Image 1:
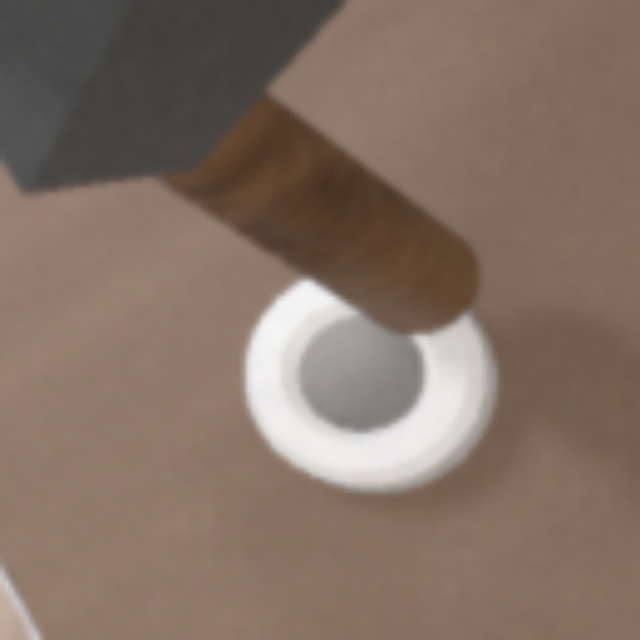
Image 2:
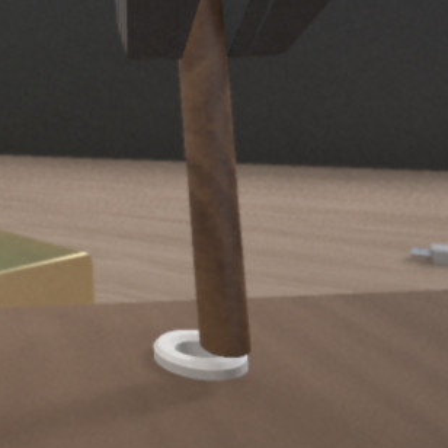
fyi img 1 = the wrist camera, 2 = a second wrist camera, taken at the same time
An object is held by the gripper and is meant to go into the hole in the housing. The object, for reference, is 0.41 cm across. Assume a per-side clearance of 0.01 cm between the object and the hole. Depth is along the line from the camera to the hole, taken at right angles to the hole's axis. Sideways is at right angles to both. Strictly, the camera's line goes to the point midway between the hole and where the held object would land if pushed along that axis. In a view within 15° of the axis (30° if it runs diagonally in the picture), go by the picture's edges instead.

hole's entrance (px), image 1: (354,369)
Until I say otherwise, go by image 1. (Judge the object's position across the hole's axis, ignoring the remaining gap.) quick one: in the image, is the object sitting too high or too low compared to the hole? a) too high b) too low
a
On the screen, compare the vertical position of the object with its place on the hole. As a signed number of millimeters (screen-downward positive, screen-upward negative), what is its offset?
-1.8 mm
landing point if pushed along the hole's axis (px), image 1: (432,290)
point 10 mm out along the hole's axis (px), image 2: (190,231)
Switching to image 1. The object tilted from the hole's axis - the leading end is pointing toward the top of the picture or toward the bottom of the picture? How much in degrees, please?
0.0°
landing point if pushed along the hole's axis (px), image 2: (226,363)
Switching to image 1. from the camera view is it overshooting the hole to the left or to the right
to the right
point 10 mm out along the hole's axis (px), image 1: (216,284)
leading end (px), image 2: (225,348)
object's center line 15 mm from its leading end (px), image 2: (210,168)
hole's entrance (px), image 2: (198,345)
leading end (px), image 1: (417,280)
